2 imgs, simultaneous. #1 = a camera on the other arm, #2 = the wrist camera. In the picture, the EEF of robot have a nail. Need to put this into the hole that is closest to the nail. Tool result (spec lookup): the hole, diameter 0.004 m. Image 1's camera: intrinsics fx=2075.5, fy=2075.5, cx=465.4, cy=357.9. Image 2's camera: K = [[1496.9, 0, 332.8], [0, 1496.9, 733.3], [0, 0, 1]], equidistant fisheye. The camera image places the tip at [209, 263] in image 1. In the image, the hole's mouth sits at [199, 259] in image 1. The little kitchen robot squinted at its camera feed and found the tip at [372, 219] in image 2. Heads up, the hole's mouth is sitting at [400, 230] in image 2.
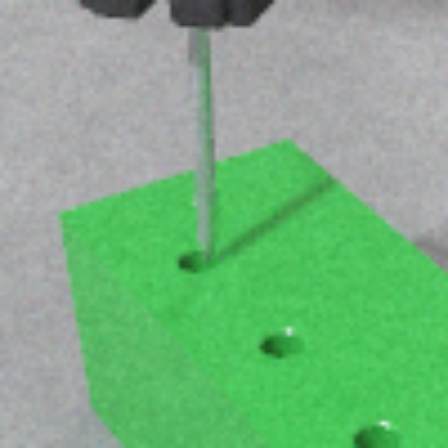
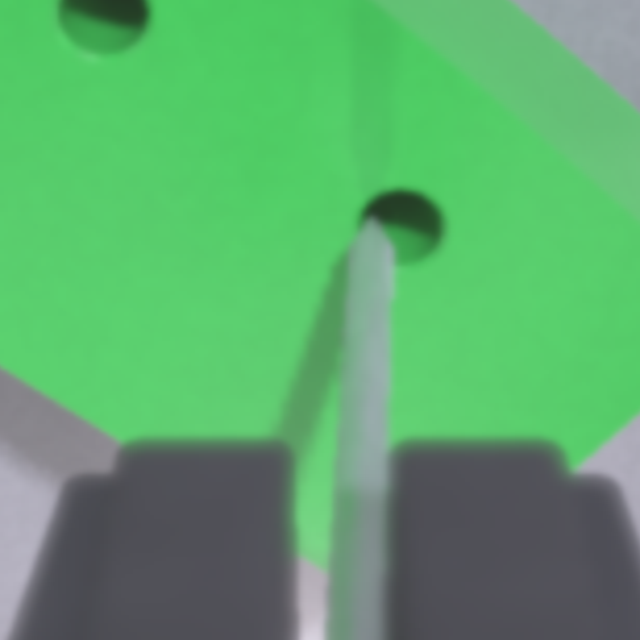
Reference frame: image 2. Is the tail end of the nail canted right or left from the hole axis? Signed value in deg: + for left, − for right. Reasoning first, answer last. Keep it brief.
Tip at [372, 219]
20 mm back along its center line: [360, 494]
If it were straight, that would be at [381, 464]
The difference has a component of 23.4 px left
At about 28.02 px/mm, that's 23.4 / 28.02 = 0.8 mm
Its tail end leans asin(0.8 / 20) = 2° that way, so its tip points right
So: 2

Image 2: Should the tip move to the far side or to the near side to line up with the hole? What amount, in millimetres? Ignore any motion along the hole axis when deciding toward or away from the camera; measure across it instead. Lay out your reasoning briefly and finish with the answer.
Image 2: tip at [372, 219], hole at [400, 230]
Image 1: tip at [209, 263], hole at [199, 259]
Let g be the gap along the axis, d the offset away from image 2's camera, and s the offset to the right in image 2
s ≈ -1.3 mm
In image 2 it looks -0.6 mm out along the axis: 0.44 g + 0.9 d + 0.02 s = -0.6
In image 1 it looks -0.5 mm out along the axis: 0.85 g + 0.48 d + 0.21 s = -0.5
Solving: g = 0.1 mm, d = -0.7 mm
So: far side, 0.7 mm

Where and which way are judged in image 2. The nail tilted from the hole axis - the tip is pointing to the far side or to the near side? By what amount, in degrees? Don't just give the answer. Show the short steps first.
Tip at [372, 219]
20 mm back along its center line: [360, 494]
If it were straight, that would be at [381, 464]
The difference has a component of 30.5 px to the far side
At about 22.69 px/mm, that's 30.5 / 22.69 = 1.3 mm
Its tail end leans asin(1.3 / 20) = 4° that way, so its tip points to the near side
So: near side, 4°

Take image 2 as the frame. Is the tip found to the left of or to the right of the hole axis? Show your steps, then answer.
Tip at [372, 219], hole at [400, 230]
Gap along the axis ≈ 0.2 mm
Pushed straight in, it lands at [372, 218]
Its miss has a component of 27.7 px left
Scale that way ≈ 21.53 px/mm
Offset = 27.7 / 21.53 = 1.3 mm
So: left

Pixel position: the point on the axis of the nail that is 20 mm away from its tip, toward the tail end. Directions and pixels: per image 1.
[200, 70]

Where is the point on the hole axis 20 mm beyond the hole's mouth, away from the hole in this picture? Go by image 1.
[175, 72]

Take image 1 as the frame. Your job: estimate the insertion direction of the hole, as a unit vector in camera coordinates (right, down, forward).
[0.03, 0.82, 0.57]

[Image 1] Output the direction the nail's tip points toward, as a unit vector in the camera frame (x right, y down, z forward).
[-0.02, 0.85, 0.53]

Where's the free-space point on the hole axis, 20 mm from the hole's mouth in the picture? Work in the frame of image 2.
[418, 476]

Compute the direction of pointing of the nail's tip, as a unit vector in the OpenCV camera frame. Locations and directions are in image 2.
[0.04, -0.76, 0.65]

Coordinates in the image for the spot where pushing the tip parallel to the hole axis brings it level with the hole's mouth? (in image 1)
[209, 265]
